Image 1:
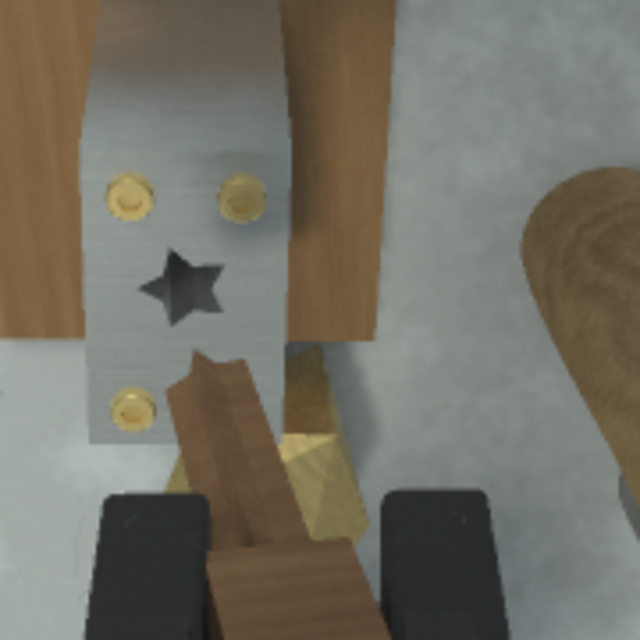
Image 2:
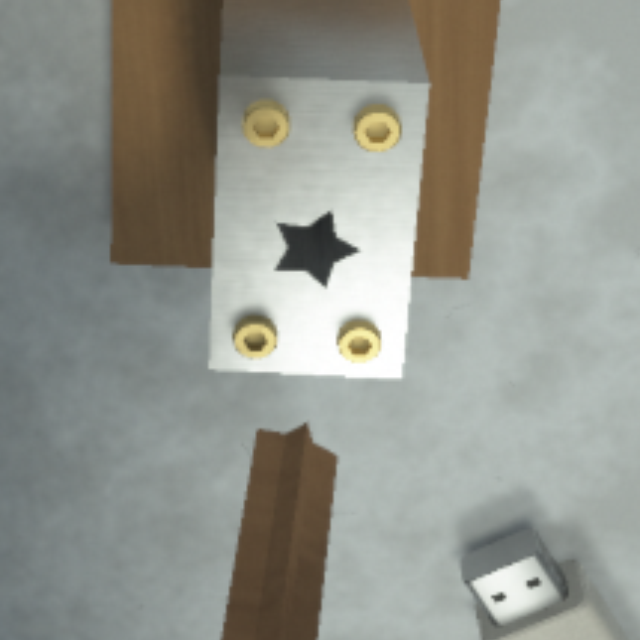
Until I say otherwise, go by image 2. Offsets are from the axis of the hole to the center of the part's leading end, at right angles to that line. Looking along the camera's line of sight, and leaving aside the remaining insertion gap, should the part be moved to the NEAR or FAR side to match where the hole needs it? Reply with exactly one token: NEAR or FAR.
NEAR
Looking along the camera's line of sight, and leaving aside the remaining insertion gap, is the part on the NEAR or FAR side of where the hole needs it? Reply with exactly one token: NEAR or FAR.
FAR
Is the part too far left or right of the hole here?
left
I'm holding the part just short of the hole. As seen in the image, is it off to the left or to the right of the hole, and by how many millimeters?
To the left, 3.4 mm
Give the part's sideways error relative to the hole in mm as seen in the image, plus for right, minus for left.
-3.4 mm
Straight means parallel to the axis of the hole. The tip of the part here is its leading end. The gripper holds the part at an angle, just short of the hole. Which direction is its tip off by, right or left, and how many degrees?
Right, 8 degrees
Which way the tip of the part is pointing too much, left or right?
It points too much to the right.
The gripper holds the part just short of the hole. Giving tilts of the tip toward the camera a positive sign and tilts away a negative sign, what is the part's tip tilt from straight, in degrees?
+9°
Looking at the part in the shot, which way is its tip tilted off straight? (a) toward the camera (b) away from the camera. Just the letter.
a
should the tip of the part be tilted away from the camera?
yes
